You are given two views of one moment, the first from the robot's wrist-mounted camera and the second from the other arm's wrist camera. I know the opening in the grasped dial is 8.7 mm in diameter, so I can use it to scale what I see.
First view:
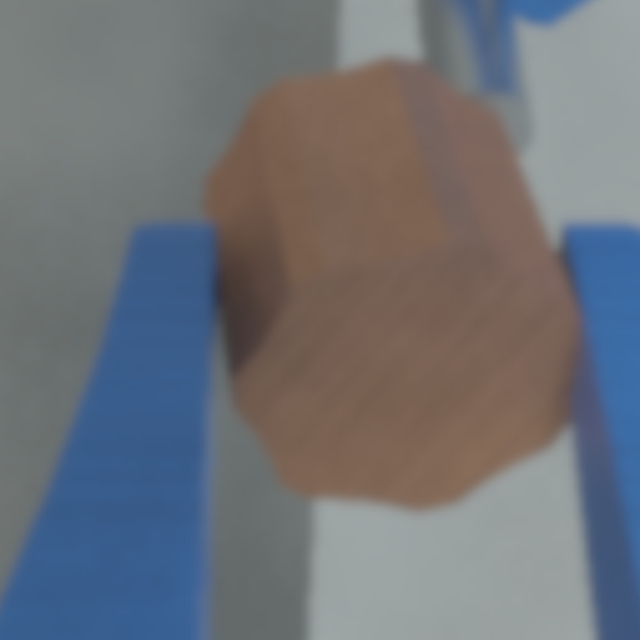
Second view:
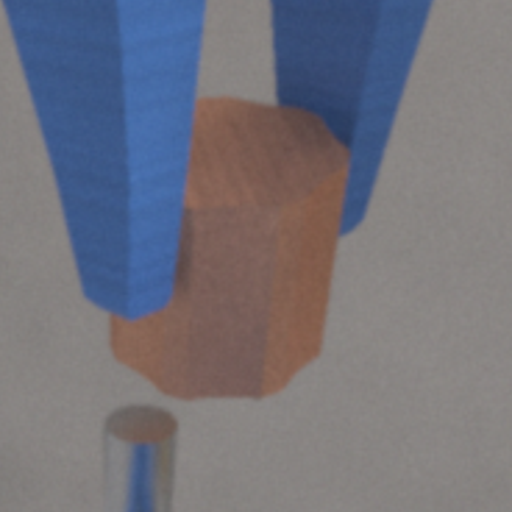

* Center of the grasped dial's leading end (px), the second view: [214, 338]
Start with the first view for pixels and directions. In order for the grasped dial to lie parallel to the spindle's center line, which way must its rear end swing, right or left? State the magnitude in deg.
Left, 7.4°
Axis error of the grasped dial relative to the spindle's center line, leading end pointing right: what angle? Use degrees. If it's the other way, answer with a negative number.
-7.4
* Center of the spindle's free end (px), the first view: [481, 132]
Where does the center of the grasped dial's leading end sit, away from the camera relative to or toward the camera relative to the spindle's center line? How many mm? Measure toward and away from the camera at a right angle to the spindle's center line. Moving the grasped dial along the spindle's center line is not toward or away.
Toward, 2.3 mm
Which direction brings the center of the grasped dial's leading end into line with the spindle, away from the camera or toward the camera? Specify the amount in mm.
Away, 2.3 mm
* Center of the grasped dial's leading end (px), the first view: [358, 186]
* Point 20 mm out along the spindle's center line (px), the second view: [148, 259]
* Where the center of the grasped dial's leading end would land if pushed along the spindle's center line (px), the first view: [355, 122]
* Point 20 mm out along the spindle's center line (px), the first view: [506, 307]
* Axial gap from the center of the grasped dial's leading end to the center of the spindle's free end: 7.9 mm
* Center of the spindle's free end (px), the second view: [141, 423]
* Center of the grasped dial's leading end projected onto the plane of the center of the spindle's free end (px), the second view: [209, 397]
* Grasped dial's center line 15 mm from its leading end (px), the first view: [392, 310]
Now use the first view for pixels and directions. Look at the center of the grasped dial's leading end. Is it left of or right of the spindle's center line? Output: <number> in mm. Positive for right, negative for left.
-9.9
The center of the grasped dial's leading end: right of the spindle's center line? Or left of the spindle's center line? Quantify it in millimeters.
Left, 9.9 mm
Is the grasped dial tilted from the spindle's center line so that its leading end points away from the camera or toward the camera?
Away
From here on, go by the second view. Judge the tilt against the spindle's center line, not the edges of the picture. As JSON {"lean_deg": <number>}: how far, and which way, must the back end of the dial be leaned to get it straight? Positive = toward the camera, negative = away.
{"lean_deg": -8.2}
